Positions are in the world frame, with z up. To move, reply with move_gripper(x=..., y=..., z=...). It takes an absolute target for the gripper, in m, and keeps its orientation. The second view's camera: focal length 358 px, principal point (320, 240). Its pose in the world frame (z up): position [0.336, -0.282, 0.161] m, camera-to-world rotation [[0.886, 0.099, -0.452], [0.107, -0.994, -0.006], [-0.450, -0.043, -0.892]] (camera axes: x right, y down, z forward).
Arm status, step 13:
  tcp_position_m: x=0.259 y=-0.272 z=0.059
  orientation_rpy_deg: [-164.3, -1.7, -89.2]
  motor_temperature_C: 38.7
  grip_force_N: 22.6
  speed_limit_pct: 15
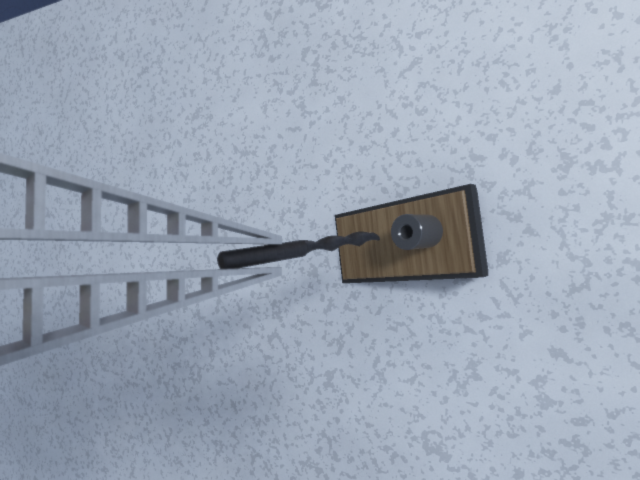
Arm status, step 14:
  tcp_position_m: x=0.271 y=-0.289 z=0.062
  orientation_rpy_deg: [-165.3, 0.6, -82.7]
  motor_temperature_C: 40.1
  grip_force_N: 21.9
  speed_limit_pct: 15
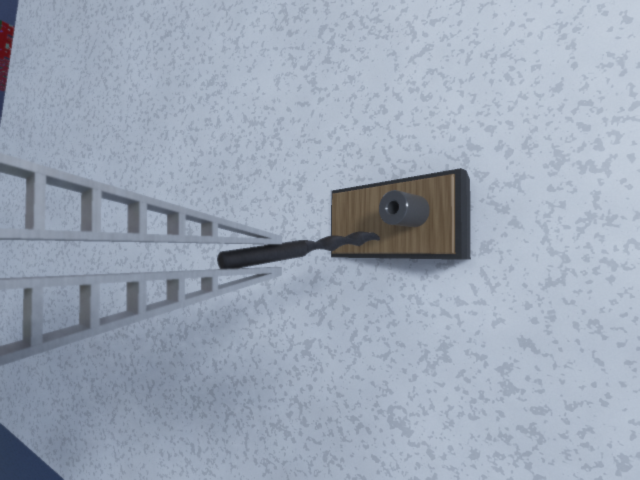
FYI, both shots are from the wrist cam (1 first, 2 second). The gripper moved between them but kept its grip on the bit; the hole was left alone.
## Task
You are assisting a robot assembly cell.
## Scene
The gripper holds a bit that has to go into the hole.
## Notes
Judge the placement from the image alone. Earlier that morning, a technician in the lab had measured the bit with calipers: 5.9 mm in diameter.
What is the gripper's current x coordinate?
0.271
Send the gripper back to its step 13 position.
move_gripper(x=0.259, y=-0.272, z=0.059)
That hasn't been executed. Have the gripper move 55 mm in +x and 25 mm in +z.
move_gripper(x=0.326, y=-0.289, z=0.087)
